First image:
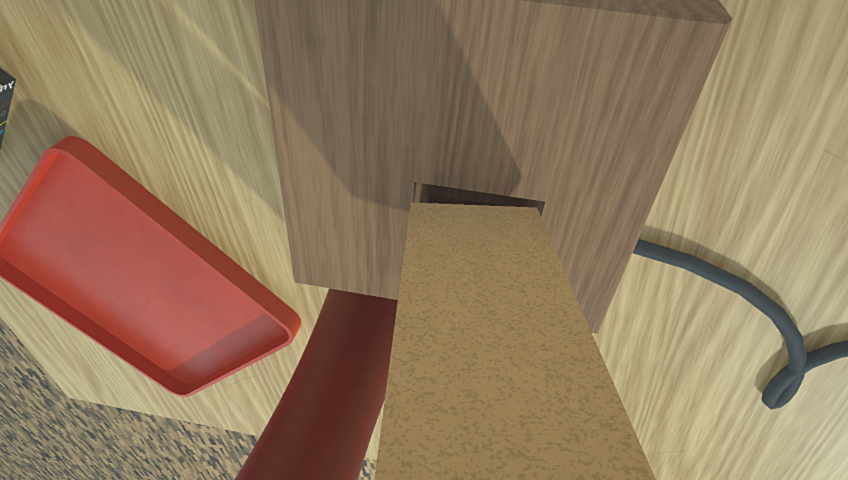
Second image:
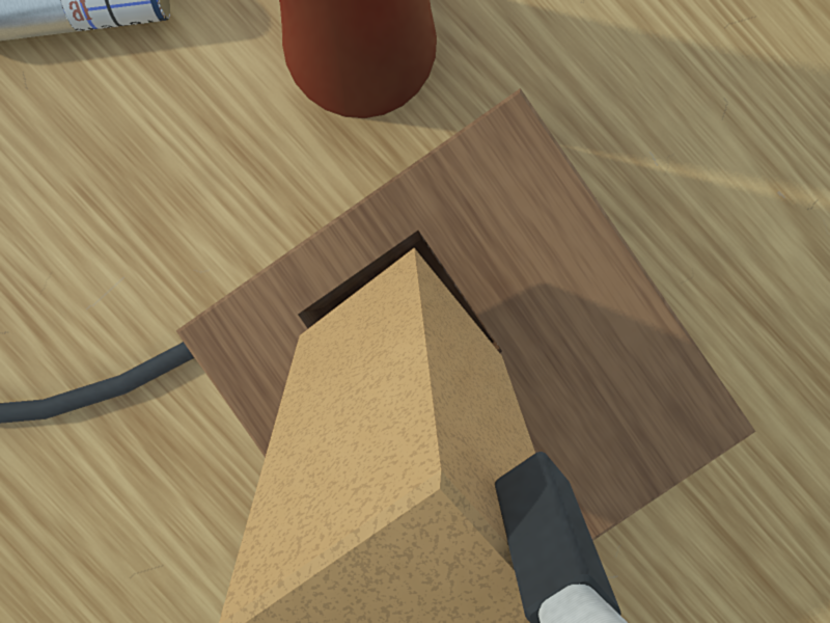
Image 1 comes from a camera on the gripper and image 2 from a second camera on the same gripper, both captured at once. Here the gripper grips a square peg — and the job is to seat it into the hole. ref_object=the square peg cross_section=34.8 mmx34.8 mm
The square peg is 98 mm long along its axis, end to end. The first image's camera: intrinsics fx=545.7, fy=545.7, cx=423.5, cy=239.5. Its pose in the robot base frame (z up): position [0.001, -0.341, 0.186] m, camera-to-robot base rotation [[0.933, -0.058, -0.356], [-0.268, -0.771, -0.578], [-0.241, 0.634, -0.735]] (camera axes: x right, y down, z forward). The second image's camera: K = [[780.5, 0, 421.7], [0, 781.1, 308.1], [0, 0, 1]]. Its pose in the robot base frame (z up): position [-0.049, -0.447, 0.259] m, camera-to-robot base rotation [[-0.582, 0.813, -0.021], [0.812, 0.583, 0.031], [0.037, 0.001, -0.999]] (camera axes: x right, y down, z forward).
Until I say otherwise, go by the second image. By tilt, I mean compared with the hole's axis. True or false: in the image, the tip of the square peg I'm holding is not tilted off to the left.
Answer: False

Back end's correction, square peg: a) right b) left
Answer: b

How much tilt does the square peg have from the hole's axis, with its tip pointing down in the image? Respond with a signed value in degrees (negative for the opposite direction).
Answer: -18

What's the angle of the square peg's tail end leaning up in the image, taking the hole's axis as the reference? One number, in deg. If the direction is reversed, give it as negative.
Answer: -18

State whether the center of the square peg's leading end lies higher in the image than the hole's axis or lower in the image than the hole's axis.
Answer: Lower

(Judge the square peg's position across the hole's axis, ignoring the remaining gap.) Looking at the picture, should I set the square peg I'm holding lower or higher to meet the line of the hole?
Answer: higher

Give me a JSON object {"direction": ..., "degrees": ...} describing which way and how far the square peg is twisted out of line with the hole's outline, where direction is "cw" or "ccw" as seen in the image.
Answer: {"direction": "ccw", "degrees": 3}

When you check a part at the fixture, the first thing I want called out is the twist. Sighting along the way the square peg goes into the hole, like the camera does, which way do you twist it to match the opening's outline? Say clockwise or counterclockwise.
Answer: clockwise
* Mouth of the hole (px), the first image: [471, 241]
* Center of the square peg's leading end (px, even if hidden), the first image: [469, 259]
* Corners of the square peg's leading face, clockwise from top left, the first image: [415, 205], [531, 209], [519, 308], [412, 304]
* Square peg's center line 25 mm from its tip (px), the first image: [474, 304]
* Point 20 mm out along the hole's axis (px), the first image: [463, 287]
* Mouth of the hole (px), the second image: [399, 332]
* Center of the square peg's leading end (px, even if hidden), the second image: [401, 344]
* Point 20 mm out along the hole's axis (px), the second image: [395, 339]
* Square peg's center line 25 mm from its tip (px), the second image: [403, 389]
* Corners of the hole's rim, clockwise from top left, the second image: [297, 314], [418, 229], [502, 351], [381, 434]
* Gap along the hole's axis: 10.6 mm
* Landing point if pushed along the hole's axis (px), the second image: [403, 340]
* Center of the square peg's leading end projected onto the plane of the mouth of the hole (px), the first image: [473, 235]

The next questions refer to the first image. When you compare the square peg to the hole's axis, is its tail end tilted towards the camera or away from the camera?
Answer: Towards

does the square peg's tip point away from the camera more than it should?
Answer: yes

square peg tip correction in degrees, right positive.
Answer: 7

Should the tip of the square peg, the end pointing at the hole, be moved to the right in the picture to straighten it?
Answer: Yes
